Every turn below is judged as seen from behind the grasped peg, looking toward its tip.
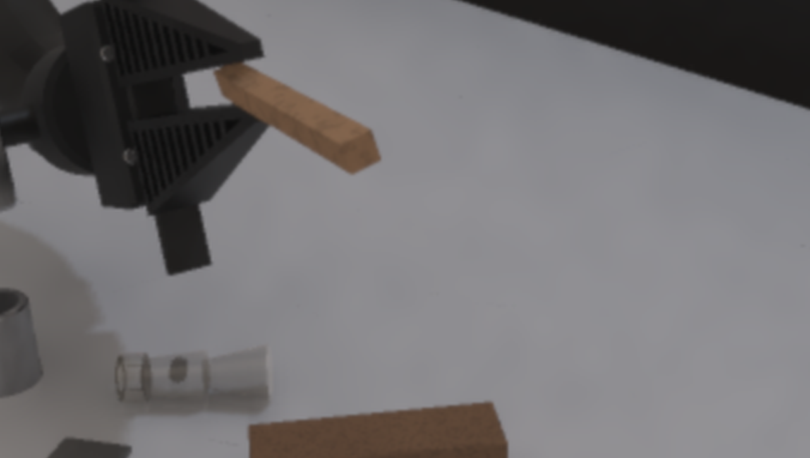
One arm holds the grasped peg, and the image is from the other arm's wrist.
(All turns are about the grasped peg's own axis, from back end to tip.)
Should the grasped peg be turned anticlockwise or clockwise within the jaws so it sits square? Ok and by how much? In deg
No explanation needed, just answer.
Anticlockwise, 14°
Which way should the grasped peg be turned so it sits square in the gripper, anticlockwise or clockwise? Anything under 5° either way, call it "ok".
Anticlockwise
